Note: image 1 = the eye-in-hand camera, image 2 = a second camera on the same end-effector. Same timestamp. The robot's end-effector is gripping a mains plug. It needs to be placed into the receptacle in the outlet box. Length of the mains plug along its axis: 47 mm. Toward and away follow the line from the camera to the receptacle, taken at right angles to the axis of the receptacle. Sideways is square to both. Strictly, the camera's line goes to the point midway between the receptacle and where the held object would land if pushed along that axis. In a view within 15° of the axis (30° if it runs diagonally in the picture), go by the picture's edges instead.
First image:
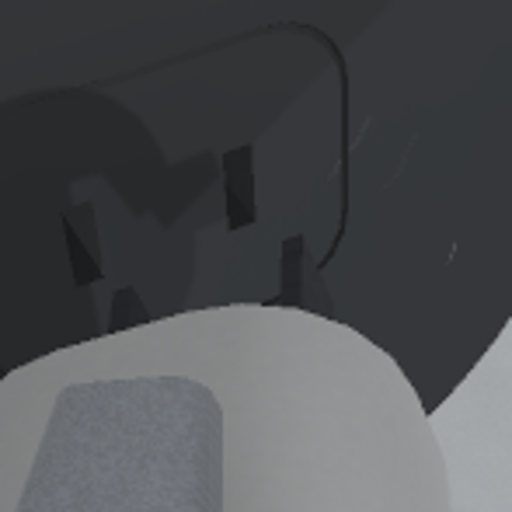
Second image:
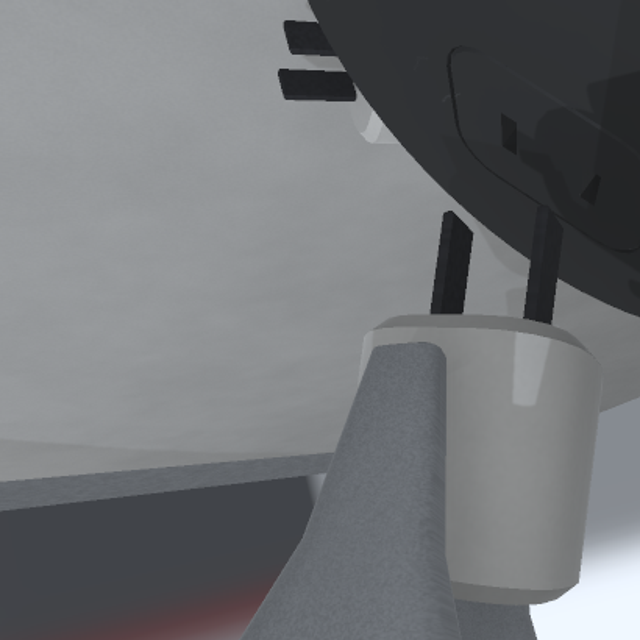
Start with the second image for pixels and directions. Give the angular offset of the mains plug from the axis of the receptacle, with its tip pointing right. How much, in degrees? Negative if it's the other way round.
-28
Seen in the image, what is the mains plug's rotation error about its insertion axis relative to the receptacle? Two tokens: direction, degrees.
anticlockwise 19
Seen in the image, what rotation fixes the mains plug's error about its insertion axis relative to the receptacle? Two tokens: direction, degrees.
clockwise 19
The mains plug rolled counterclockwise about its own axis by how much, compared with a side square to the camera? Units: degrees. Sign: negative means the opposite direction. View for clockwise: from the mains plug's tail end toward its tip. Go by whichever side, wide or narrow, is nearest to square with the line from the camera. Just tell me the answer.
24
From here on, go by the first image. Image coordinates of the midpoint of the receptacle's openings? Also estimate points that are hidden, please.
[162, 216]
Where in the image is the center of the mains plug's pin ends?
[224, 293]
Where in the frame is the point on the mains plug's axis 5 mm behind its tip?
[221, 341]
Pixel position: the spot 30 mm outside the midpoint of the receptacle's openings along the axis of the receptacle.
[361, 491]
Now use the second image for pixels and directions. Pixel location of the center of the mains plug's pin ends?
[503, 218]
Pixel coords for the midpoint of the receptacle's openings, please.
[549, 160]
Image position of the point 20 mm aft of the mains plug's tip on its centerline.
[484, 371]
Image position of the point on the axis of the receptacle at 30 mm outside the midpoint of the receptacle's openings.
[411, 347]
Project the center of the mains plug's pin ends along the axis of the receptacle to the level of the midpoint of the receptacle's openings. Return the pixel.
[547, 159]
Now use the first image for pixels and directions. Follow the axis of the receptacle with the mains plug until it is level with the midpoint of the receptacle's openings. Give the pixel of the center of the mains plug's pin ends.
[166, 215]
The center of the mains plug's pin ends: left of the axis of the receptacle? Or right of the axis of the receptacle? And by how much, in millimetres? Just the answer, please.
0 mm
